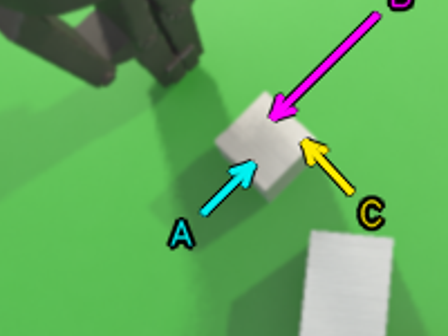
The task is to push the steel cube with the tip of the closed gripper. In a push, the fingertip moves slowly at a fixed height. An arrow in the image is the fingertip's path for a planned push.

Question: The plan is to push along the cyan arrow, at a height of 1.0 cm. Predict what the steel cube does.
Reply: It slides along with almost no turn.
